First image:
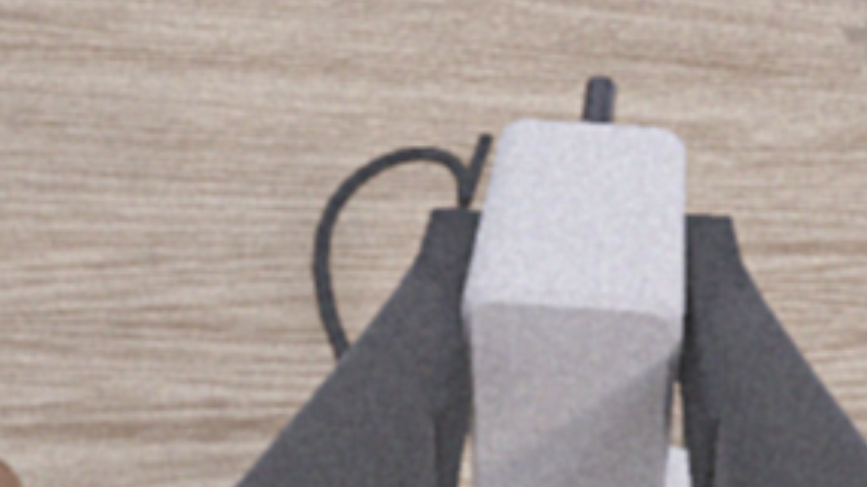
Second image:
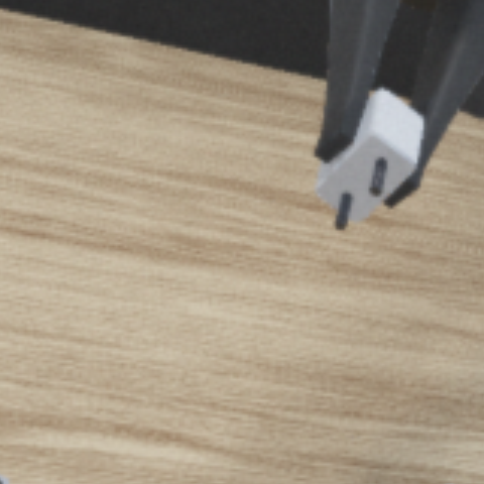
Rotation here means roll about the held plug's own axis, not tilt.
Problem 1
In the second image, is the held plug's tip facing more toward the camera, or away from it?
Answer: Toward
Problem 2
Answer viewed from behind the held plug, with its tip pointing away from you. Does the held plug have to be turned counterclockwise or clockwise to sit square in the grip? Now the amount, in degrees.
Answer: 0 deg
